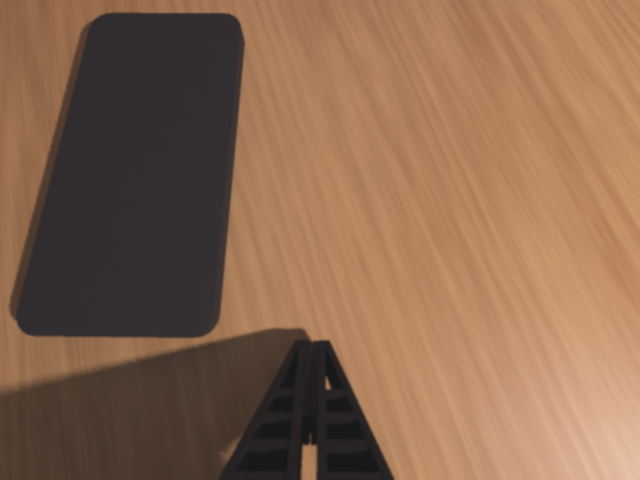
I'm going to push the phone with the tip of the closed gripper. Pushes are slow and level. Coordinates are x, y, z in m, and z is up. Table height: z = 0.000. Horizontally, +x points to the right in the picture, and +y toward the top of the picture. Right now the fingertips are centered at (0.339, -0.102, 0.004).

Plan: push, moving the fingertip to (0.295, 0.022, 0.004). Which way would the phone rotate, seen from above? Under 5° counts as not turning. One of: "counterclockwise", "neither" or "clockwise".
counterclockwise

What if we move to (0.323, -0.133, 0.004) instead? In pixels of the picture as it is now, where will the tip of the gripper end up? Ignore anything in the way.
(263, 457)

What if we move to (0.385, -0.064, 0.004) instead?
(437, 245)

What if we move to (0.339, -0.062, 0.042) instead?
(309, 205)

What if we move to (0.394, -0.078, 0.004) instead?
(464, 283)
